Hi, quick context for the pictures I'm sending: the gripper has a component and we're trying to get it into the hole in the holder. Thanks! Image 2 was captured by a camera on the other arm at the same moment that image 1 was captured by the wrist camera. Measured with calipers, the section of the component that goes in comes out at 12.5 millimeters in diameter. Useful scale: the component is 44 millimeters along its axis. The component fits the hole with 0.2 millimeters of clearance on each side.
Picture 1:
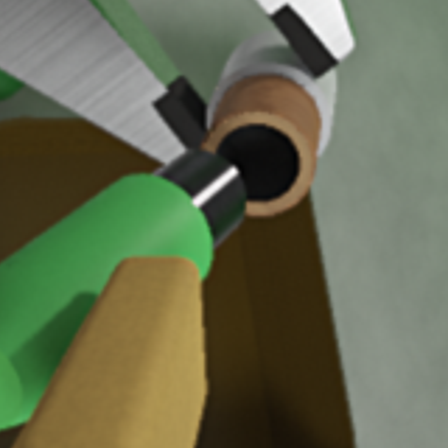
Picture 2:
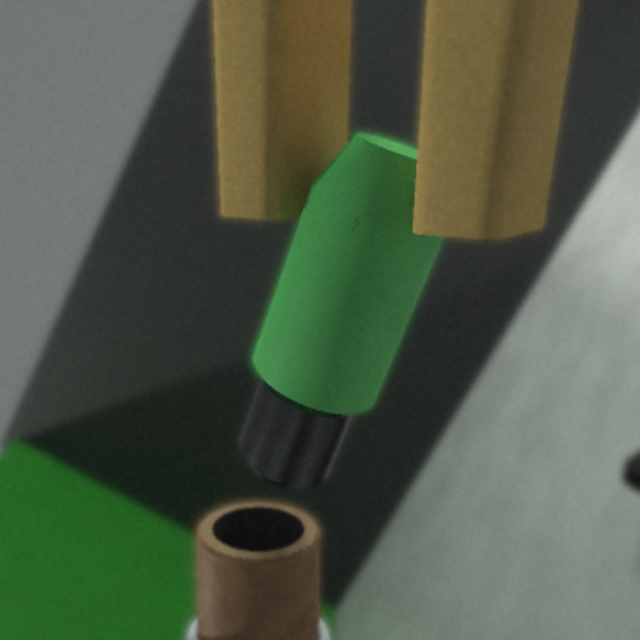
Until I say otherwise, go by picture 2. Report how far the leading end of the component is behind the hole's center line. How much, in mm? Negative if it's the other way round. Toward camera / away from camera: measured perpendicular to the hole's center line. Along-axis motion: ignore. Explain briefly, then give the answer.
Picture 2: leading end at (279, 466), hole at (258, 528)
Picture 1: leading end at (213, 186), hole at (257, 163)
Let g be the gap along the axis, d the offset away from picture 2's camera, and s the offset to the right in picture 2
s ≈ 2.9 mm
In picture 2 it looks 7.6 mm out along the axis: 0.89 g + 0.46 d - 0.01 s = 7.6
In picture 1 it looks -5.0 mm across the axis (right is positive): 0.8 d - 0.61 s = -5.0
Solving: g = 10.7 mm, d = -4.0 mm
=> -4.0
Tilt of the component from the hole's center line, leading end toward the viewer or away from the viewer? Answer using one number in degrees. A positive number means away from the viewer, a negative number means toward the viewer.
13
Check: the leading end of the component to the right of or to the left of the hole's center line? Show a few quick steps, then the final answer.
Leading end at (279, 466), hole at (258, 528)
Gap along the axis ≈ 10.7 mm
Pushed straight in, it lands at (279, 543)
Its miss has a component of 21.0 px to the right
Scale that way ≈ 7.34 px/mm
Offset = 21.0 / 7.34 = 2.9 mm
=> right
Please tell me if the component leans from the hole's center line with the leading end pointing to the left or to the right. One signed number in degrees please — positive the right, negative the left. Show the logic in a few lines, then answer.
Leading end at (279, 466)
30 mm back along its center line: (358, 260)
If it were straight, that would be at (280, 238)
The difference has a component of 74.5 px to the right
At about 8.19 px/mm, that's 74.5 / 8.19 = 9.1 mm
Its rear end leans asin(9.1 / 30) = 18° that way, so its leading end points to the left
=> -18
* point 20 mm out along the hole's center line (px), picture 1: (238, 229)
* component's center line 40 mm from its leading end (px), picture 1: (6, 357)
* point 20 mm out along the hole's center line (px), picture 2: (258, 388)
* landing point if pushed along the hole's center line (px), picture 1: (224, 153)
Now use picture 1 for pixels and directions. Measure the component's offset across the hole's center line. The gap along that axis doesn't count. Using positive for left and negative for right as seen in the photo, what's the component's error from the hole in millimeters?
+5.0 mm
